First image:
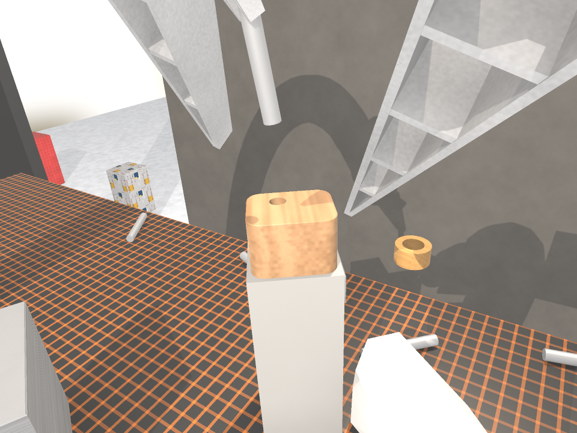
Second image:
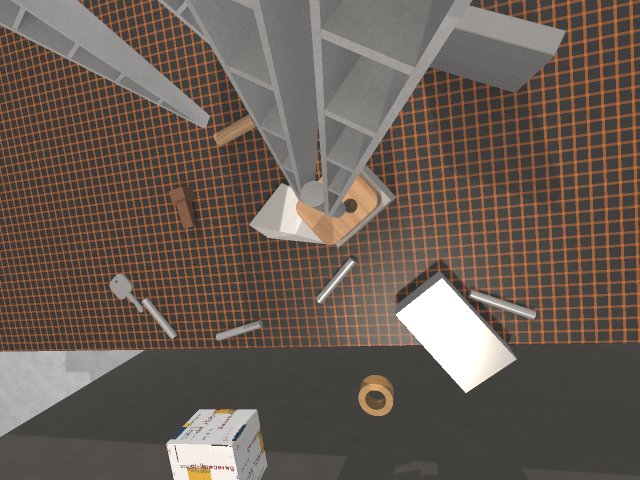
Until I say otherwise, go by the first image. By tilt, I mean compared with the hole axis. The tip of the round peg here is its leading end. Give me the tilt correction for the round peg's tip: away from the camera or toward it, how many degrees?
Toward the camera, 3.2°
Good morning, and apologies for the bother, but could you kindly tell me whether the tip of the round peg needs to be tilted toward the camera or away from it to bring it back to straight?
Toward
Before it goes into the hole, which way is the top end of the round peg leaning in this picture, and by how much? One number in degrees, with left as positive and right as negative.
7.8°
